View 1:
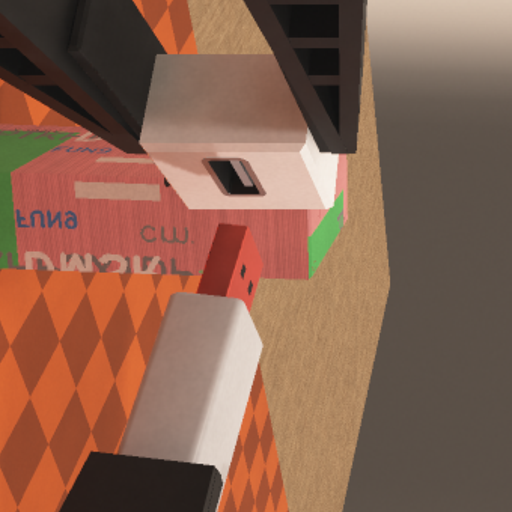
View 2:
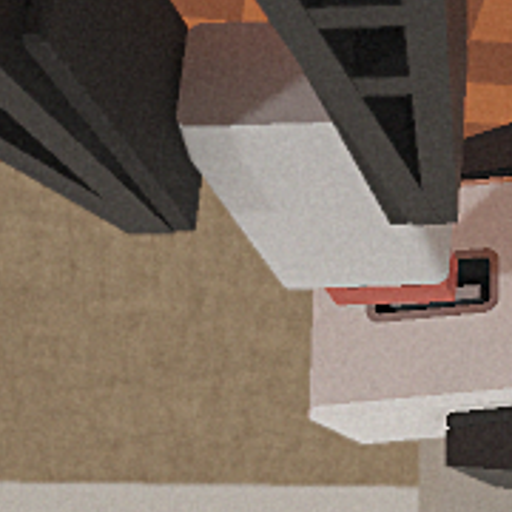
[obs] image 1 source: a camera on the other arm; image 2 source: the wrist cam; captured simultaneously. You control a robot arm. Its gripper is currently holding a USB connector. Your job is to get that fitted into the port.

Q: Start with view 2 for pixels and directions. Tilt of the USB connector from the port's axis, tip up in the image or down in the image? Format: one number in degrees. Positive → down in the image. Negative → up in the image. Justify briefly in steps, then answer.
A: Tip at (397, 283)
30 mm back along its center line: (322, 157)
If it were straight, that would be at (272, 196)
The difference has a component of 37.8 px up in the image
At about 11.1 px/mm, that's 37.8 / 11.1 = 3.4 mm
Its back end leans asin(3.4 / 30) = 7° that way, so its tip points down in the image
Answer: 7

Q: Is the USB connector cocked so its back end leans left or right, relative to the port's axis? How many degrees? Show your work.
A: Tip at (397, 283)
30 mm back along its center line: (322, 157)
If it were straight, that would be at (272, 196)
The difference has a component of 43.8 px right
At about 11.01 px/mm, that's 43.8 / 11.01 = 4.0 mm
Its back end leans asin(4.0 / 30) = 8° that way, so its tip points left
Answer: 8° right

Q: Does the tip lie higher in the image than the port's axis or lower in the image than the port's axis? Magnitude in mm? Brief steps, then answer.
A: Tip at (397, 283), port at (432, 285)
Gap along the axis ≈ 10.8 mm
Pushed straight in, it lands at (433, 308)
Its miss has a component of 23.6 px down in the image
Scale that way ≈ 9.31 px/mm
Offset = 23.6 / 9.31 = 2.5 mm
Answer: 2.5 mm lower

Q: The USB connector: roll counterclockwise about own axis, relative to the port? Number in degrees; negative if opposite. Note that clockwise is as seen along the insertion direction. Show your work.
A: Across its tip, its midline runs from (337, 285) to (457, 281)
Matched to the port, that would run from (337, 286) to (457, 279)
So it's rolled about 1° clockwise
Answer: -1
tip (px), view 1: (241, 243)
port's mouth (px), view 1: (234, 177)
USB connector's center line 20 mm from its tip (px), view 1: (202, 371)
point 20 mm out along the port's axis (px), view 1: (216, 304)
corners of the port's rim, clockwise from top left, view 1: (207, 160), (241, 160), (260, 194), (228, 194)
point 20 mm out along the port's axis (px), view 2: (361, 233)
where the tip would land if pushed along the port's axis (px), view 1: (251, 177)

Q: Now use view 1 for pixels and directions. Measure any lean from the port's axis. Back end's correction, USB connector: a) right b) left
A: a

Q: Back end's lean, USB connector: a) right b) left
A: b
